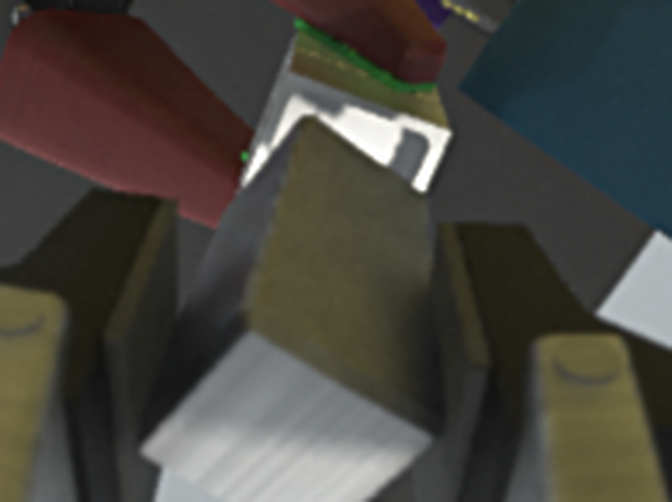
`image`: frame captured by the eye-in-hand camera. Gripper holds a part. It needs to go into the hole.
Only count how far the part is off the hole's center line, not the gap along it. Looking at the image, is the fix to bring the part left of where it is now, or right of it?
The fix is to bring it right.
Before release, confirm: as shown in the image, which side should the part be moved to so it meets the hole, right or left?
Right
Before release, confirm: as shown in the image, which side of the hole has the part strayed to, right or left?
Left
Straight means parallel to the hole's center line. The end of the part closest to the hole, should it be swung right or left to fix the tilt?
It should be swung left.
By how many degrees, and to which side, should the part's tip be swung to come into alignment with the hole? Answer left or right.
3 degrees, left
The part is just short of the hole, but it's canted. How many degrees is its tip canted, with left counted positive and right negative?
-3°
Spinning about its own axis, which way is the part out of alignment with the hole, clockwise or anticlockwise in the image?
It's out clockwise.
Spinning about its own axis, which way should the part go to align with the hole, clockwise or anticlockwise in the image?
It should go anticlockwise.
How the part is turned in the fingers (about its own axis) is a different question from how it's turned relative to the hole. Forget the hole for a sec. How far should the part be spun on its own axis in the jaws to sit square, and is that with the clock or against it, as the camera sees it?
31 degrees against the clock
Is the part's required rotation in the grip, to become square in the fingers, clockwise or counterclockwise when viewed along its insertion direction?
Counterclockwise
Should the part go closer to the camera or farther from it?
Farther
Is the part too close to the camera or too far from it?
Too close
